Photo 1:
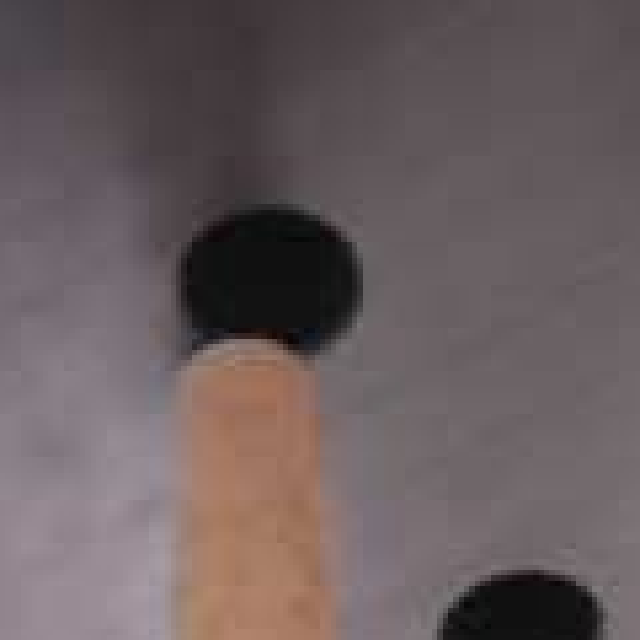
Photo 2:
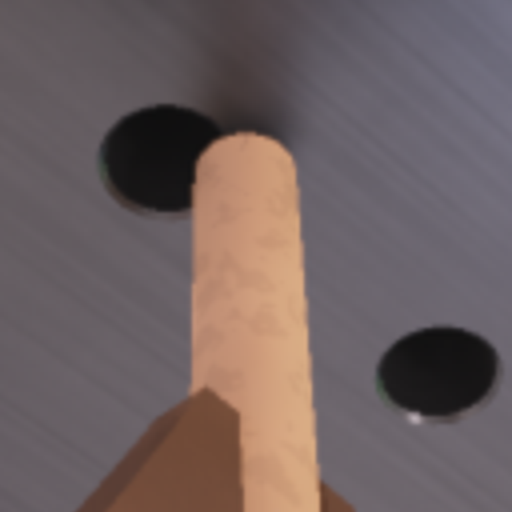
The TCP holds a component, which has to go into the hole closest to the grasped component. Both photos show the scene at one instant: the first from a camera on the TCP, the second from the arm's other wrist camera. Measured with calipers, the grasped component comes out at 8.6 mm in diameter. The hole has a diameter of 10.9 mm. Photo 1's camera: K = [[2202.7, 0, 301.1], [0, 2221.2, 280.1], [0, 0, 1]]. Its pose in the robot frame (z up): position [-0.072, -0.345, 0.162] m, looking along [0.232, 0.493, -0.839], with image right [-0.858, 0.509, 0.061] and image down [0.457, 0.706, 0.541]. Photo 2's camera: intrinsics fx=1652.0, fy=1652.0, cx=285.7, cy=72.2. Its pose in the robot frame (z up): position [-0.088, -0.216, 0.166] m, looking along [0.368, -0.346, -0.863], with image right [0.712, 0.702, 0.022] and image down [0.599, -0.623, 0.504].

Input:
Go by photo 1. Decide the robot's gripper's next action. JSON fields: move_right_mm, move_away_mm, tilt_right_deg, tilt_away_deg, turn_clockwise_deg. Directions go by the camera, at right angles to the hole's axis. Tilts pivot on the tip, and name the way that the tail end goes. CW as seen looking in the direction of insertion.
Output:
{"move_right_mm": 2.0, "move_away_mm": -6.4, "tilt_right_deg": 1, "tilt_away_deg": 0, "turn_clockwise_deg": 0}
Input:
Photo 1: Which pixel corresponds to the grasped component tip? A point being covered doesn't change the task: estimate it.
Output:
[243, 388]
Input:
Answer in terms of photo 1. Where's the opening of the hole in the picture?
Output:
[268, 288]
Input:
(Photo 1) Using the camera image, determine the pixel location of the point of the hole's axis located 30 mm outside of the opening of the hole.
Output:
[296, 609]
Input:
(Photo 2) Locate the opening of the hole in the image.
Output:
[167, 164]
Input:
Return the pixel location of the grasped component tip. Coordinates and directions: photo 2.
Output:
[245, 172]
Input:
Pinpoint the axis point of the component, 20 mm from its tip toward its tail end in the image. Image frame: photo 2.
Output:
[249, 323]
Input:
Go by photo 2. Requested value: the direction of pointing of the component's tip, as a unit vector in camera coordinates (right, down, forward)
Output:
[-0.04, -0.52, 0.86]
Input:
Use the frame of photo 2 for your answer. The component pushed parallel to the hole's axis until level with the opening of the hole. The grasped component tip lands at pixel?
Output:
[245, 163]
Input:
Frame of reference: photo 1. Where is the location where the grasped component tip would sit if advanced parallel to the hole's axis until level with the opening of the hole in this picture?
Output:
[242, 375]
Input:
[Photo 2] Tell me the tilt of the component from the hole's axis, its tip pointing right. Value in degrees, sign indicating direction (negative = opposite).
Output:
-1
